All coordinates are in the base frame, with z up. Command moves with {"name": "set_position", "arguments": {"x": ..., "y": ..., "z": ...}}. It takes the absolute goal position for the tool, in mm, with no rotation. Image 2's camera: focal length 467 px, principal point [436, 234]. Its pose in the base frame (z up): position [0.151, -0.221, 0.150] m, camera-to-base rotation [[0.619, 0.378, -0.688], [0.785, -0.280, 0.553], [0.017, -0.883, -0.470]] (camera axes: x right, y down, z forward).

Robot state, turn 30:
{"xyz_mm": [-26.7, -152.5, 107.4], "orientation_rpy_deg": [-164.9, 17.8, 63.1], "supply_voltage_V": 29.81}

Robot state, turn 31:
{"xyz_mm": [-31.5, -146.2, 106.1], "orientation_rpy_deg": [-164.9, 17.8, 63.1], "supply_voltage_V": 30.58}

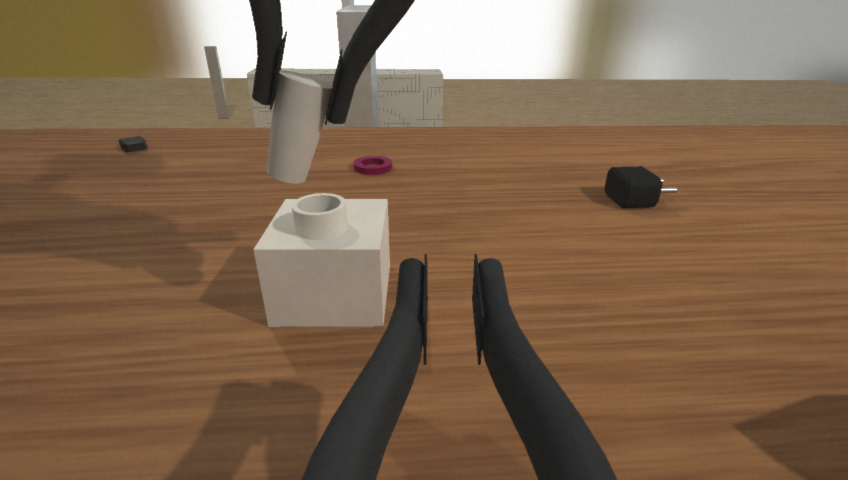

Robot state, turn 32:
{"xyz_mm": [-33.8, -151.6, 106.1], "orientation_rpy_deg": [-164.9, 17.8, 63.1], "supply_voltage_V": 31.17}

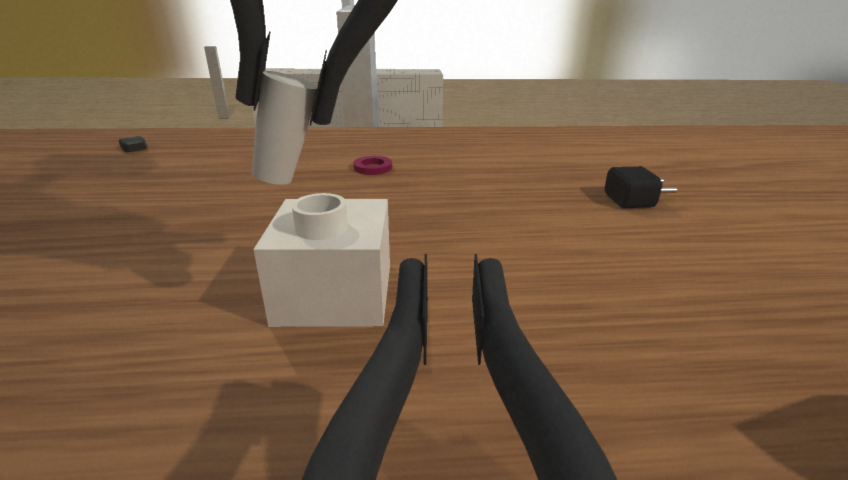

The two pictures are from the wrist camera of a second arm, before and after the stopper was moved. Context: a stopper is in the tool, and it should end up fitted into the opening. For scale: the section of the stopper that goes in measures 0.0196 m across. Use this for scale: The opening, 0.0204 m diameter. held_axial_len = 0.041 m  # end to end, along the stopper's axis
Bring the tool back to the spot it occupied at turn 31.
{"name": "set_position", "arguments": {"x": -31.5, "y": -146.2, "z": 106.1}}
